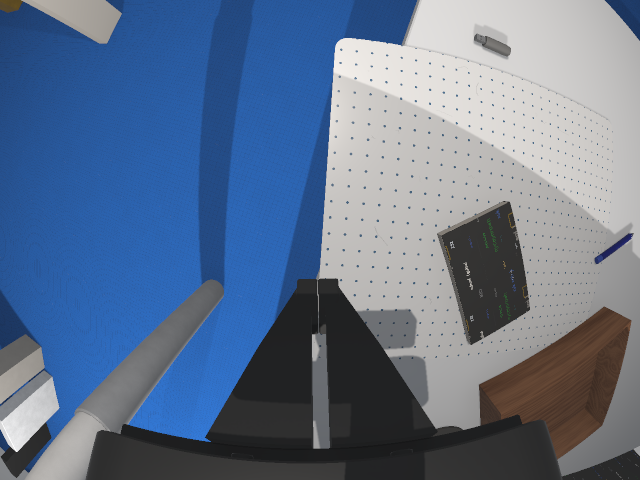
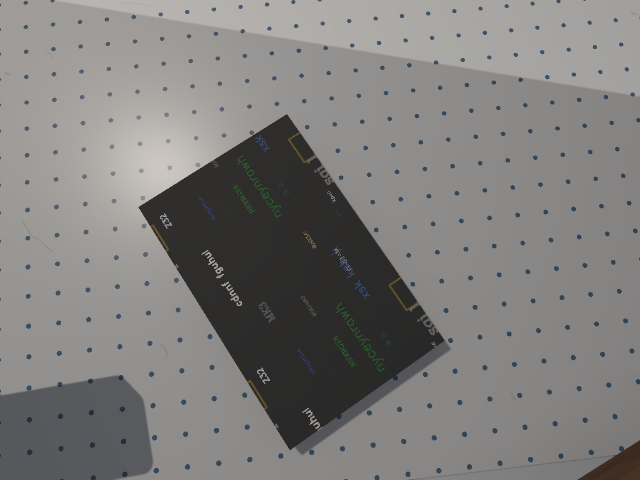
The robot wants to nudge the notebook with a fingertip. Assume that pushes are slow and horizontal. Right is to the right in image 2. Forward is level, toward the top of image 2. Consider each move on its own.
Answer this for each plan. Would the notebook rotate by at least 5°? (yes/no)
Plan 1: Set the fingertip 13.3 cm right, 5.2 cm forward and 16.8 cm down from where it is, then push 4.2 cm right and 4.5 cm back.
no
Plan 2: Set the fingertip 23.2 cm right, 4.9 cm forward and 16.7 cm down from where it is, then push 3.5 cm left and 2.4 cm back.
yes
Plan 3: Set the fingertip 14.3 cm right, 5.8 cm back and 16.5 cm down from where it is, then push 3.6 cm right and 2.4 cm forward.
no
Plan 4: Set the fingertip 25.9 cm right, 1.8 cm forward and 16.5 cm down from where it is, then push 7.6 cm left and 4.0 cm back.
yes
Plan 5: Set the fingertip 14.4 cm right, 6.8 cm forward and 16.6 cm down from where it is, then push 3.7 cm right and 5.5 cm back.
no
